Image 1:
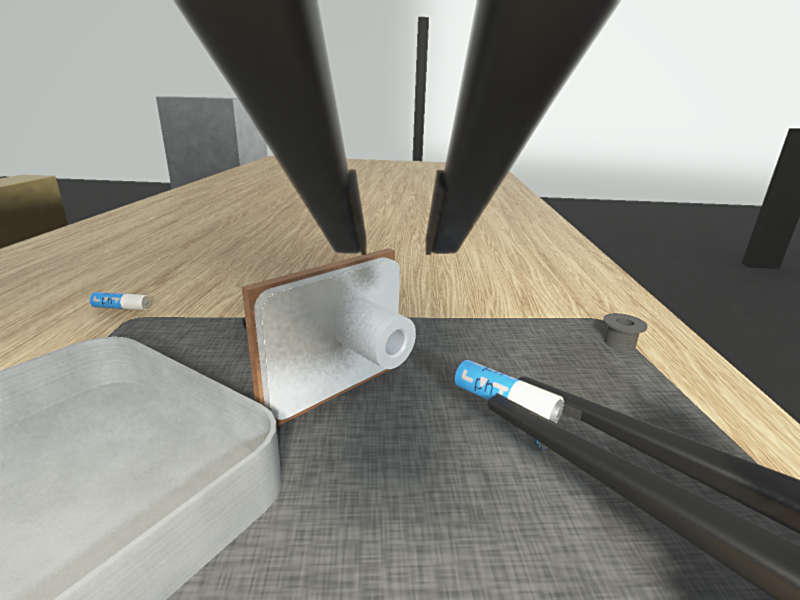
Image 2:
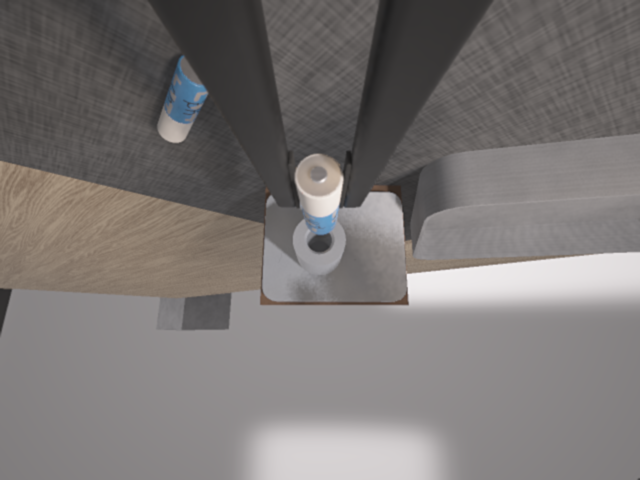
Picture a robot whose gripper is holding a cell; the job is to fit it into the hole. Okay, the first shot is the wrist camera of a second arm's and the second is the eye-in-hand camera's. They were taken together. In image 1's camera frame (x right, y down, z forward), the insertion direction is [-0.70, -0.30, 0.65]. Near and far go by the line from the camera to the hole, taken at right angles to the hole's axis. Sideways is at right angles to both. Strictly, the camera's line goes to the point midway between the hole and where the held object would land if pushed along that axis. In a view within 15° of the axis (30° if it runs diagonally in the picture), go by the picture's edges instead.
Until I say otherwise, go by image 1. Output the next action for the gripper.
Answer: Swing the cell's tail end 4° toward the bottom of the picture, pivoting on its tip. Shift the cell 2.3 mm toward the bottom of the picture and 2.7 mm to the far side. Then guide it straight in.
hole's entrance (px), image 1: (396, 343)
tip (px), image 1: (463, 373)
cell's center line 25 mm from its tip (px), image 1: (506, 391)
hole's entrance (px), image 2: (319, 239)
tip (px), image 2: (320, 219)
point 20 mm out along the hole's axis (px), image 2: (319, 230)
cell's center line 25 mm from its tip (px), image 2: (320, 202)
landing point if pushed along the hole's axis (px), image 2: (320, 245)
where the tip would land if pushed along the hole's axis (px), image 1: (396, 338)
